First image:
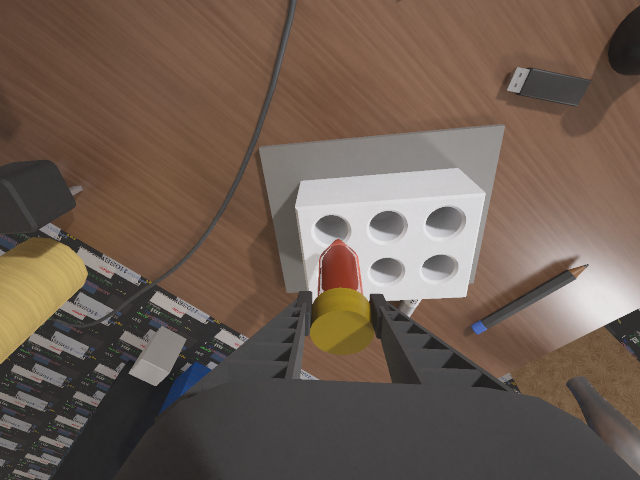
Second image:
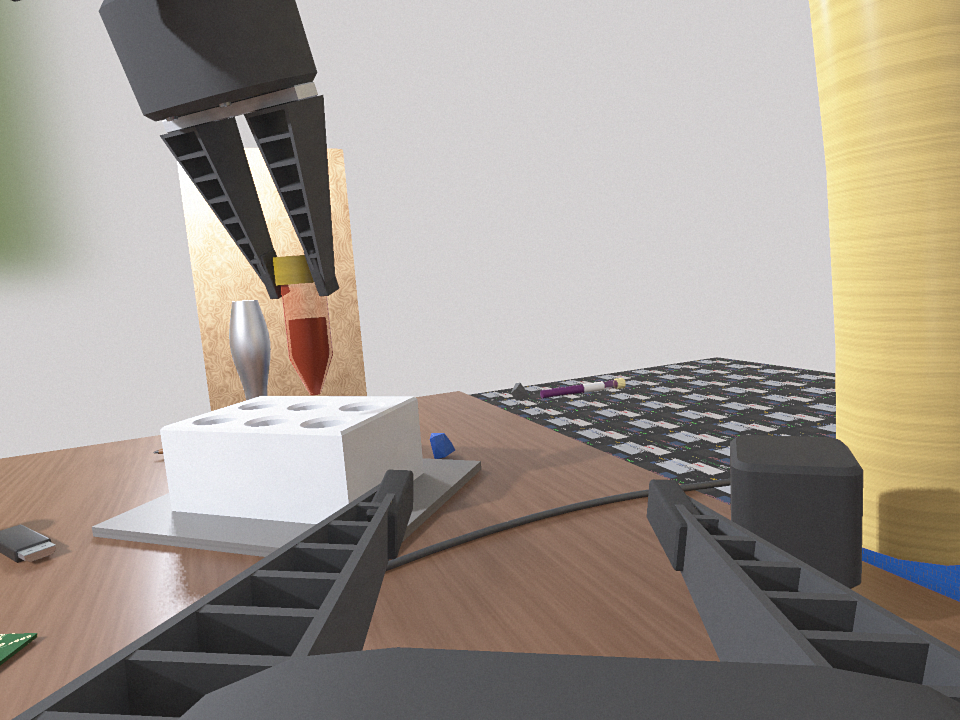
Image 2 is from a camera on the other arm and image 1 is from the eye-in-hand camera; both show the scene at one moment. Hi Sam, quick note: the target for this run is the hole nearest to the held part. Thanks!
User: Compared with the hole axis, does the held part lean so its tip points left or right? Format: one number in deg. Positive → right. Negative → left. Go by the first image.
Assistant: 0

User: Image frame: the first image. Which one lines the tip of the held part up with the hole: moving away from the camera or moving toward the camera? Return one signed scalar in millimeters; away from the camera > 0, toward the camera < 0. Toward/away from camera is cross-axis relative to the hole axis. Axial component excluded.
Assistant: +1

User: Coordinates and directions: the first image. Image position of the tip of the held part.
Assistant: [338, 242]

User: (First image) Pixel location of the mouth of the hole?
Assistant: [331, 231]

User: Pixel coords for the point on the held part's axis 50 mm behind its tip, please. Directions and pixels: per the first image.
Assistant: [340, 296]

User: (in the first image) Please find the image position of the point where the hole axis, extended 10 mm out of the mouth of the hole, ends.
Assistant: [331, 239]

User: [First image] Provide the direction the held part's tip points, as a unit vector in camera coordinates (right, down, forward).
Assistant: [0.04, -0.51, 0.86]

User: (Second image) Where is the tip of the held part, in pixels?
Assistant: [315, 394]

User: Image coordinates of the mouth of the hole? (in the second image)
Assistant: [325, 421]

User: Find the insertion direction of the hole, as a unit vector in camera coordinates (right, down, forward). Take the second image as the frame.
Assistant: [0.07, 0.99, 0.14]

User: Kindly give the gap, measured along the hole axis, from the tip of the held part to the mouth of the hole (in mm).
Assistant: 15 mm

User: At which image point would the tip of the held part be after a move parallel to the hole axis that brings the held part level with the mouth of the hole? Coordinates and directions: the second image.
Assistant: [318, 421]

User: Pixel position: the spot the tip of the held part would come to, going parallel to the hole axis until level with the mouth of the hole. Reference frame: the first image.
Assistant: [337, 230]

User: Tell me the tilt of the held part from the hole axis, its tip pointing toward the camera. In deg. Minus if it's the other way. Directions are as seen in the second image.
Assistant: 0
